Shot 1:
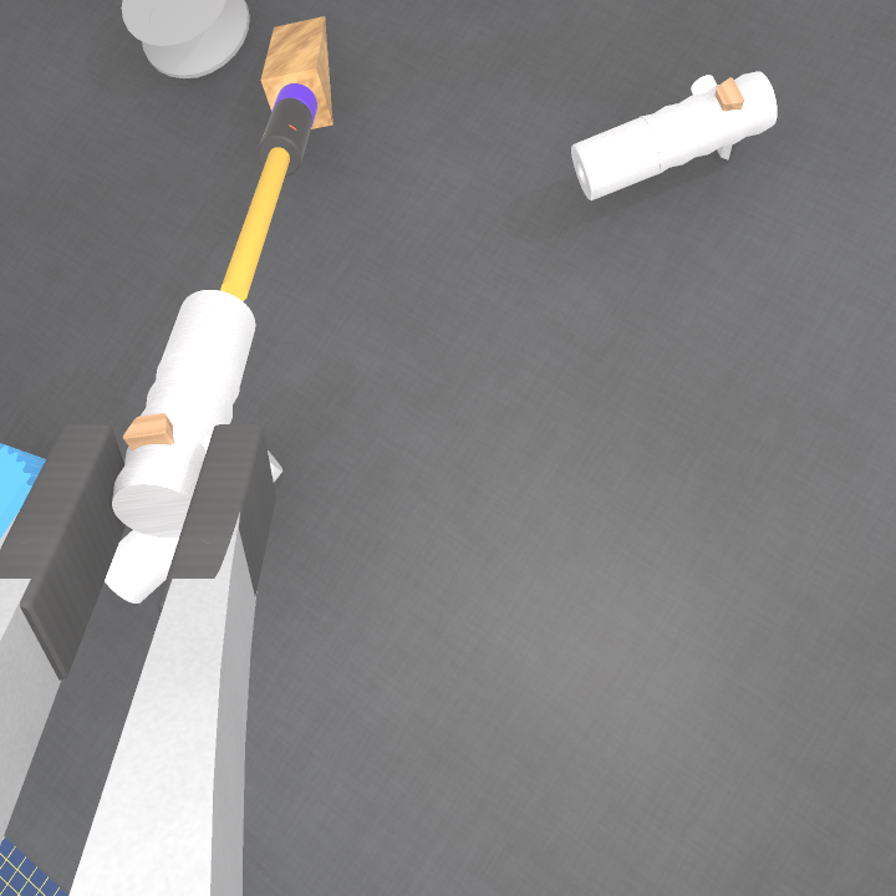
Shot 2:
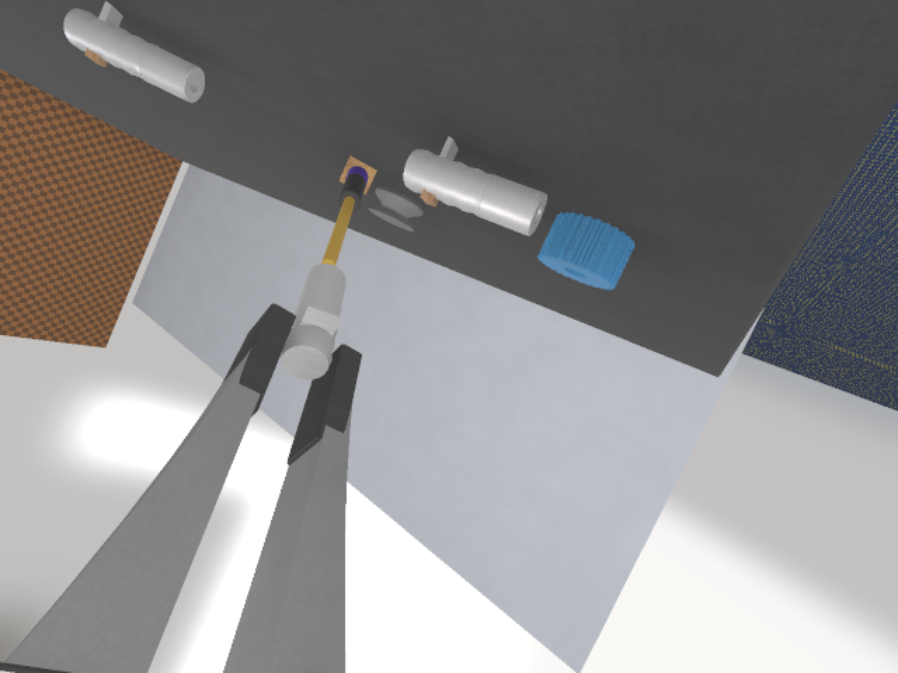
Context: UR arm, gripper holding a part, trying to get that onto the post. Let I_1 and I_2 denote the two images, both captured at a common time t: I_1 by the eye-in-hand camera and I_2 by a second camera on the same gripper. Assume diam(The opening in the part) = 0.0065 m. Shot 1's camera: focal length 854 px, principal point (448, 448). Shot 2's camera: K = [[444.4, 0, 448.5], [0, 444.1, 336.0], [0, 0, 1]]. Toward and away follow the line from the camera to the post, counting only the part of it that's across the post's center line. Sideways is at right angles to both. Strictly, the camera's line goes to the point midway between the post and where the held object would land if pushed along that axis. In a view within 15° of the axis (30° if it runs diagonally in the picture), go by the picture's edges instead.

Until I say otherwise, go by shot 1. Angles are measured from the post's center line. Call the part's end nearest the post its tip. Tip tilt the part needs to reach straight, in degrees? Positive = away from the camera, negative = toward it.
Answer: +3°
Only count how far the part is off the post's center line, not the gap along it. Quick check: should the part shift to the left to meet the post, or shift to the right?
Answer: It should shift to the right.
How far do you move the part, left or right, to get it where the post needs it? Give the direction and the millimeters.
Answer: 1.3 mm right
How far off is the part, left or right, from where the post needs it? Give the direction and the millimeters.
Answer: 1.3 mm left
